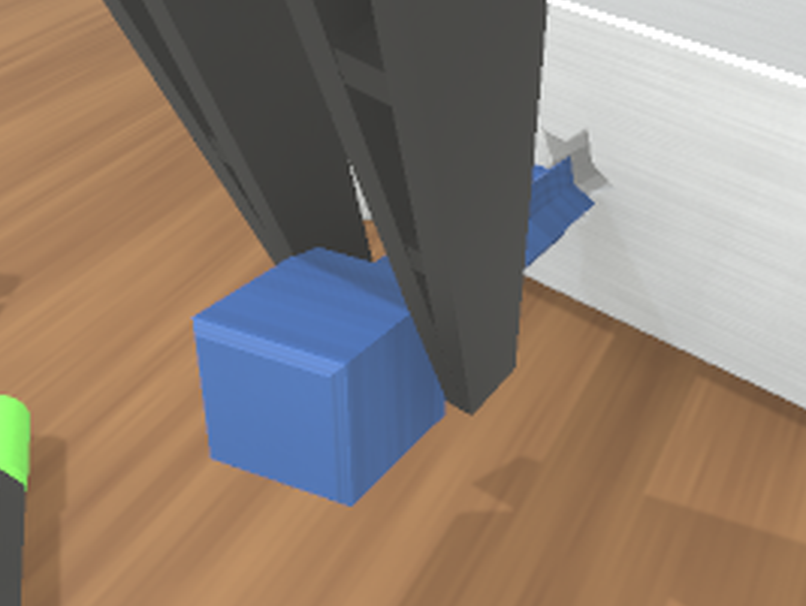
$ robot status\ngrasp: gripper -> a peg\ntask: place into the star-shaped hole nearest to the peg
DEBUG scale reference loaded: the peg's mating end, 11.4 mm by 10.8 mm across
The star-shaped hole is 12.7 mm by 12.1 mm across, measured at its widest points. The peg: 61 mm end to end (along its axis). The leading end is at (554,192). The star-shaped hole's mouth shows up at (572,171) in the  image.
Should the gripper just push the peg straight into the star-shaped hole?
Not yet. Swing the peg's back end 6° toward the top of the picture and 16° to the far side, pivoting on its leading end. Move the peg 1.5 mm toward the top of the picture and 1.4 mm to the near side. Then slide it straight in.
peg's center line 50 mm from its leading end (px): (341,361)
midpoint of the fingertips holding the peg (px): (410,343)
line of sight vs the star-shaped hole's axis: 45°
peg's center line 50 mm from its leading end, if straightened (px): (240,354)
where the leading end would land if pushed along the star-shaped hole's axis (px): (570,184)
